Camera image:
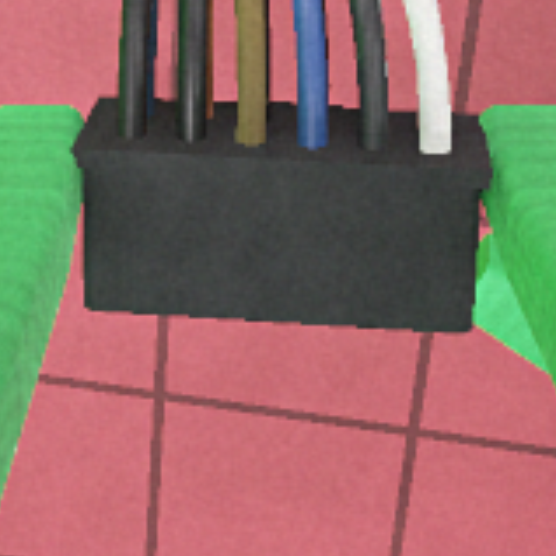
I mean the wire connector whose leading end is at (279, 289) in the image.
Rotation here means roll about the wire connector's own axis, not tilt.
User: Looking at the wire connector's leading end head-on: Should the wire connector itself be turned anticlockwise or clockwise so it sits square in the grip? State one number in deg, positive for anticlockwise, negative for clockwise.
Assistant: -5.8
